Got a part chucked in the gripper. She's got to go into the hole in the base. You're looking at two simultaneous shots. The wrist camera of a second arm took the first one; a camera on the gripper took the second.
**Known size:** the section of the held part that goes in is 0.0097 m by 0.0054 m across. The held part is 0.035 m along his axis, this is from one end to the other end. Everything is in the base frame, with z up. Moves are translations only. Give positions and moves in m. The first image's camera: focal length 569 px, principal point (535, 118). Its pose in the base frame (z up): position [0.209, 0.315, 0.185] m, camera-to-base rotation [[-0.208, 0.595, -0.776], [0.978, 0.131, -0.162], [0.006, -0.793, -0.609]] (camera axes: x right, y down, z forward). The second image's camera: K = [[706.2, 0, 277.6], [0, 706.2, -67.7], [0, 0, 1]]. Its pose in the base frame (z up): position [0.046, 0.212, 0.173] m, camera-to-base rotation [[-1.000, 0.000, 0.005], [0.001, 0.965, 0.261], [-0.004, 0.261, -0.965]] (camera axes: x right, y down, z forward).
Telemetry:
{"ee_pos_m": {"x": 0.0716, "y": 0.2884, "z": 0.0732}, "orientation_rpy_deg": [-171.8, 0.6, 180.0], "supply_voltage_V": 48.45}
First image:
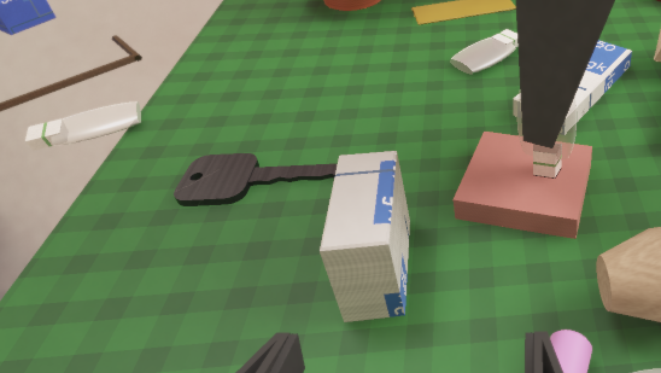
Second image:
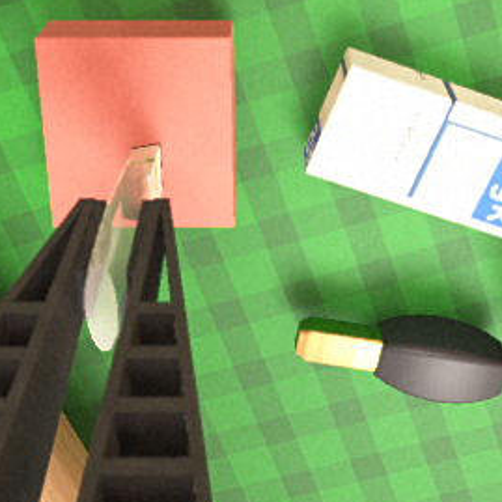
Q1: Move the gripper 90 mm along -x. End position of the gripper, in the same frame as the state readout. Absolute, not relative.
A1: {"x": -0.0184, "y": 0.2884, "z": 0.0732}
